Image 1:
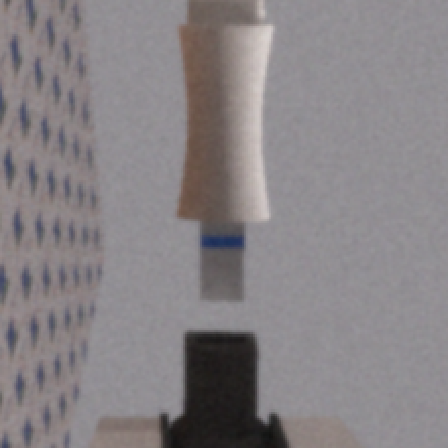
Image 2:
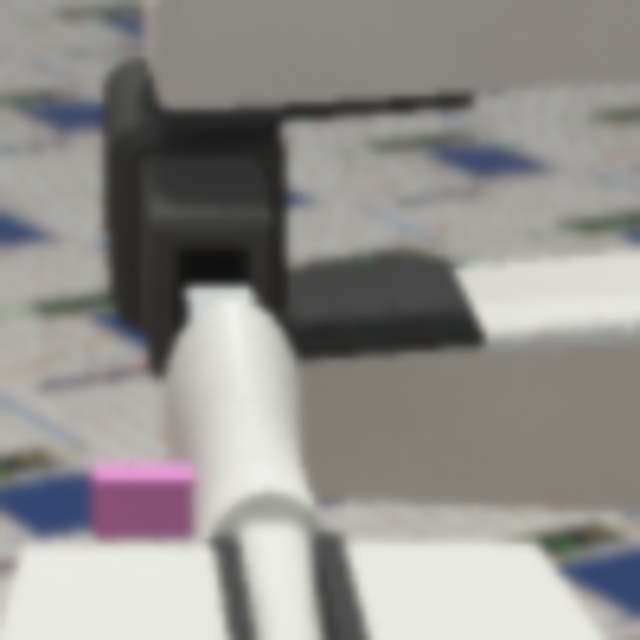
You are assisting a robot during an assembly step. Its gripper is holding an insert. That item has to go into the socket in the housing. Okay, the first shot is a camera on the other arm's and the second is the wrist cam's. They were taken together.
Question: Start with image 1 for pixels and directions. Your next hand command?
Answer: It's lined up and straight, so push it straight in.
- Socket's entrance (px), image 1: [220, 338]
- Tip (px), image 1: [221, 298]
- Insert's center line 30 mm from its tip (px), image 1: [225, 24]
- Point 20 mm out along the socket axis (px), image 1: [223, 160]
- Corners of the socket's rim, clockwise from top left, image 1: [195, 333], [245, 334], [246, 343], [195, 342]
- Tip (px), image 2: [218, 337]
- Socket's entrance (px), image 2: [212, 303]
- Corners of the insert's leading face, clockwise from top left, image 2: [188, 286], [249, 286], [249, 387], [188, 388]
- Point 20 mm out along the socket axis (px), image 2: [242, 467]
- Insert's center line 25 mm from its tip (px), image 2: [259, 564]
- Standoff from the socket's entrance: 4.6 mm
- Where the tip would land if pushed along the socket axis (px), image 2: [212, 303]
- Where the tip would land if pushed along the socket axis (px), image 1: [220, 338]
